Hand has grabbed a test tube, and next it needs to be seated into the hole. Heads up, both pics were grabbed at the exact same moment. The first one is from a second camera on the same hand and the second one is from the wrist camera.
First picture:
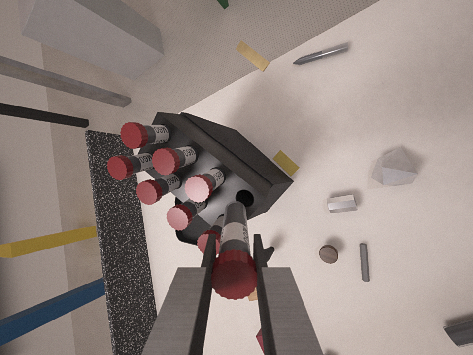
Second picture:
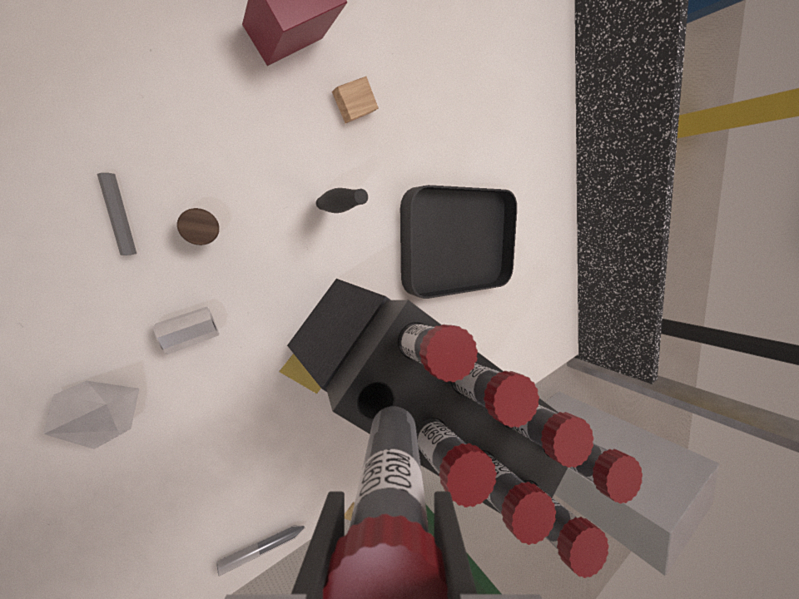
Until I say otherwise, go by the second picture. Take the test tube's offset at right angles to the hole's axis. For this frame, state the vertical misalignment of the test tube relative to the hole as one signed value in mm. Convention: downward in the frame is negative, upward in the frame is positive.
-1.8 mm
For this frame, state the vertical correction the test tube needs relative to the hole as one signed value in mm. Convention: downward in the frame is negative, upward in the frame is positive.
+1.8 mm
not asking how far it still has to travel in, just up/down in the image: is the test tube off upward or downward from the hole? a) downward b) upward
a
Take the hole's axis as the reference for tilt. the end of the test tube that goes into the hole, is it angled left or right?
right
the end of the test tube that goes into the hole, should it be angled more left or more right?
left
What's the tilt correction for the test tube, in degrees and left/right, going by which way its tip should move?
17° left
